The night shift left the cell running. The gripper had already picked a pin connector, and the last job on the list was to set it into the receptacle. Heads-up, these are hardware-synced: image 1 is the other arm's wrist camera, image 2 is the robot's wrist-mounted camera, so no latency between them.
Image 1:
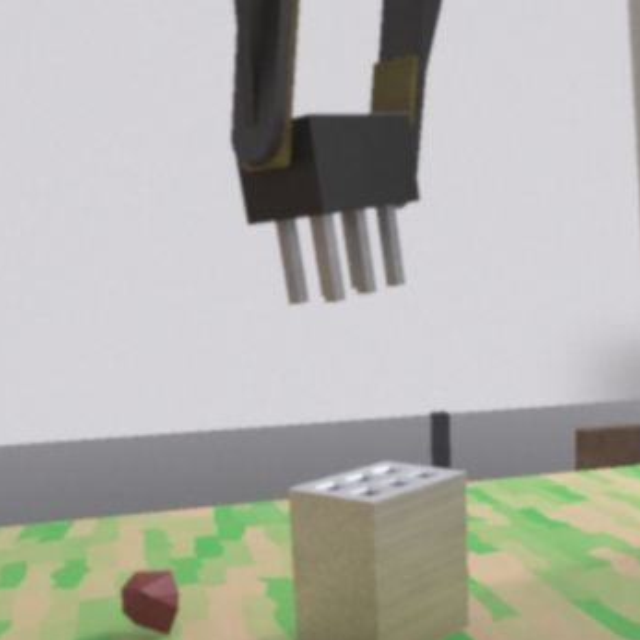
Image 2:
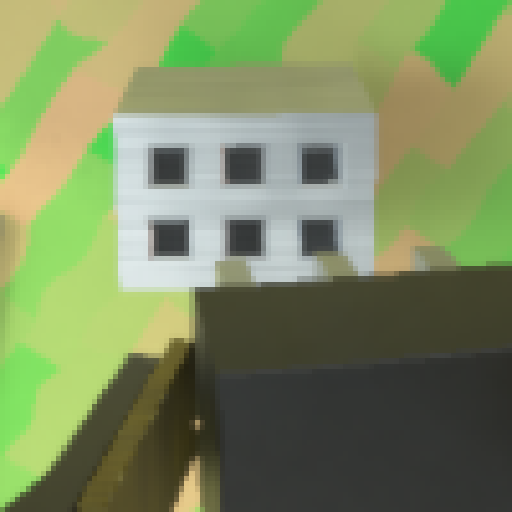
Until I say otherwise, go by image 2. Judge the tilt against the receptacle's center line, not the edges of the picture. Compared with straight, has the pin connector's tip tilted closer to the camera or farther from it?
Closer to the camera.

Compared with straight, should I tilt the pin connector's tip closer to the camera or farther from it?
Farther from the camera.

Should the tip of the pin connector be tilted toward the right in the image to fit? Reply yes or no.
yes

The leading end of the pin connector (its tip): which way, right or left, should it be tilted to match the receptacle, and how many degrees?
Right, 8°

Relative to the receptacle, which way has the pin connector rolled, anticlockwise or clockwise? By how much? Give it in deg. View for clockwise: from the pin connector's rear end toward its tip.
0°

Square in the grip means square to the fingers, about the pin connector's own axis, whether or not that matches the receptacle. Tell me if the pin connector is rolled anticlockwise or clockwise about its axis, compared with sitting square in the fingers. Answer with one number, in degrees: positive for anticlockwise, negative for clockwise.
0
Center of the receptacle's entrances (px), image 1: (380, 479)
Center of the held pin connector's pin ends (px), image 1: (348, 294)
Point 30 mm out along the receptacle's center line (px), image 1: (376, 369)
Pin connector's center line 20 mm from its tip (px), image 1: (336, 213)
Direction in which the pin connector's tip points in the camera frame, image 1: [0.13, 0.96, 0.26]
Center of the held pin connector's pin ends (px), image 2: (329, 313)
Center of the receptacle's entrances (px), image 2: (245, 203)
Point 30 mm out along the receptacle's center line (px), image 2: (245, 264)
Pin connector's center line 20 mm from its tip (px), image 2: (368, 382)
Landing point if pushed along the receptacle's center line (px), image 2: (310, 201)
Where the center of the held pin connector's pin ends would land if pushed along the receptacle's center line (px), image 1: (356, 487)

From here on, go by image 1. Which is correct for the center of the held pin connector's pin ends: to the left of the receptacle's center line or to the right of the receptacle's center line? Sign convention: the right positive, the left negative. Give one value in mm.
-6.4

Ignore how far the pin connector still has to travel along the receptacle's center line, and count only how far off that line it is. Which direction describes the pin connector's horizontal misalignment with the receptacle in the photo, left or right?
Left
